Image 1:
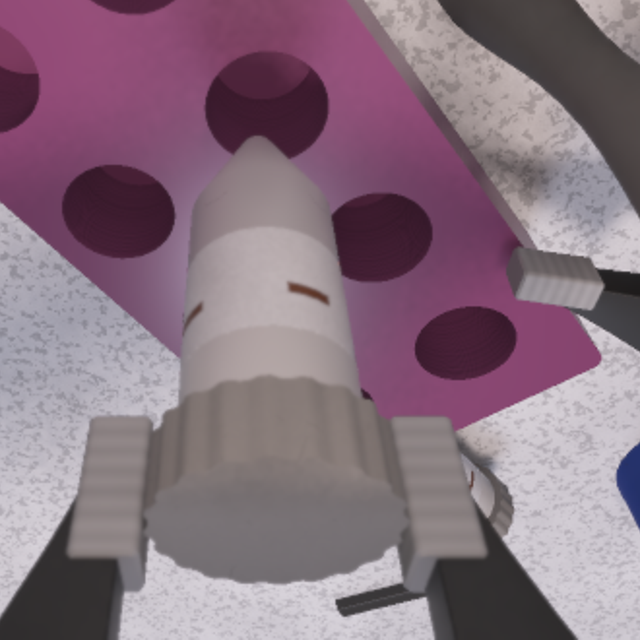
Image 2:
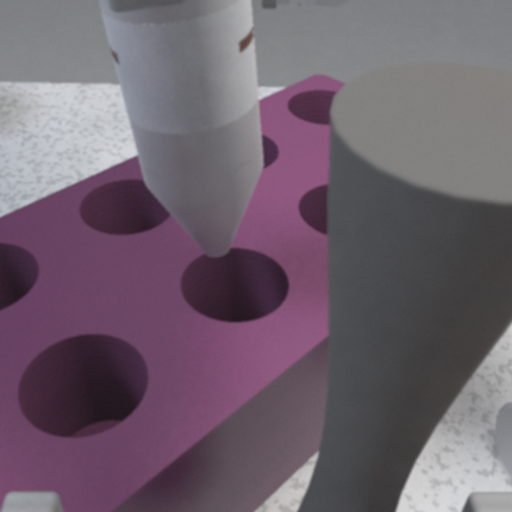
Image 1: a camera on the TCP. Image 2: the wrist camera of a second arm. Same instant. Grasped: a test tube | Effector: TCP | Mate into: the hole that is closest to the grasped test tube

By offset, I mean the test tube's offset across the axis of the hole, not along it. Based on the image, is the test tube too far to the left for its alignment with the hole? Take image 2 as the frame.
Yes

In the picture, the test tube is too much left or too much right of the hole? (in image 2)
Too much left

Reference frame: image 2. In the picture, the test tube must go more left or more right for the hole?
More right

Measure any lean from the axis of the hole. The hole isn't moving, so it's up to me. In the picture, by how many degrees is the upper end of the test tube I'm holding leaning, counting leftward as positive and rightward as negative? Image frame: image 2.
7°

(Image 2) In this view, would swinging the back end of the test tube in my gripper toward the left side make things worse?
Yes

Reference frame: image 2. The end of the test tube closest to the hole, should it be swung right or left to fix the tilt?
It should be swung left.

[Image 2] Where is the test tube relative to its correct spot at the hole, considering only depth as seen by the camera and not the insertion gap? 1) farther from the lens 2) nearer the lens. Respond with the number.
1

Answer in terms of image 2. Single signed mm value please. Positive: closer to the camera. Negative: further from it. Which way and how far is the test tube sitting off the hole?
-1.7
